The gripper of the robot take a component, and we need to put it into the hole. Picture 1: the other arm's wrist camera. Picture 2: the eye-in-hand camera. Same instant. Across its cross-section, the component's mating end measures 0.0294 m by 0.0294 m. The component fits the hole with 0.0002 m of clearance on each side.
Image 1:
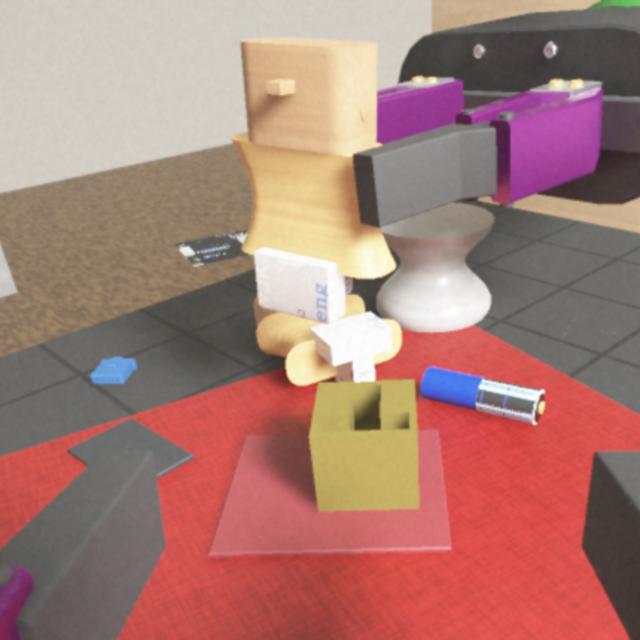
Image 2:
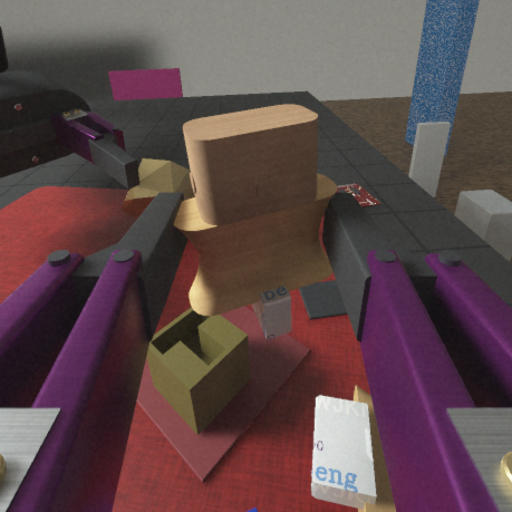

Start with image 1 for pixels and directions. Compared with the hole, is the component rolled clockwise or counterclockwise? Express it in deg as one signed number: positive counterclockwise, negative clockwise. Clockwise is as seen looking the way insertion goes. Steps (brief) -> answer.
Across its tip, its midline runs from (286, 294) to (351, 310)
Matched to the hole, that would run from (278, 301) to (356, 303)
So it's rolled about 29° clockwise
=> -29
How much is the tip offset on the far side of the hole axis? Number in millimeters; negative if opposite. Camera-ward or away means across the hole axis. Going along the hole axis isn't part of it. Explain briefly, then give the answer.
Image 1: tip at (317, 302), hole at (364, 406)
Image 2: tip at (265, 308), hole at (195, 338)
Let g be the gap along the axis, d the offset away from image 1's camera, and s the offset to the right in image 1
s ≈ -13.1 mm
In image 1 it looks 38.2 mm out along the axis: 0.85 g + 0.52 d + 0.02 s = 38.2
In image 2 it looks 4.3 mm out along the axis: 0.66 g - 0.59 d - 0.46 s = 4.3
Solving: g = 25.8 mm, d = 31.8 mm
=> 31.8
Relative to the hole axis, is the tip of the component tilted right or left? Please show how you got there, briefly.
Tip at (317, 302)
50 mm back along its center line: (312, 154)
If it were straight, that would be at (302, 155)
The difference has a component of 9.6 px right
At about 3.16 px/mm, that's 9.6 / 3.16 = 3.0 mm
Its top leans asin(3.0 / 50) = 3° that way, so its tip points left
=> Left
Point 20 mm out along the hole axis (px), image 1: (361, 353)
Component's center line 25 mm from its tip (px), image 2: (261, 262)
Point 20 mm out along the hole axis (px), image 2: (190, 307)
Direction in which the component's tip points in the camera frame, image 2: [0.07, 0.88, 0.46]
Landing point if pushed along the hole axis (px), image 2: (267, 351)
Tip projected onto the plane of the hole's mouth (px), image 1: (324, 365)
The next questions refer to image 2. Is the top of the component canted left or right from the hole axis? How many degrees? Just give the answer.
2 deg left
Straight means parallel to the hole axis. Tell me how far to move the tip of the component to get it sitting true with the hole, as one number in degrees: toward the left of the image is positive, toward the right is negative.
2°
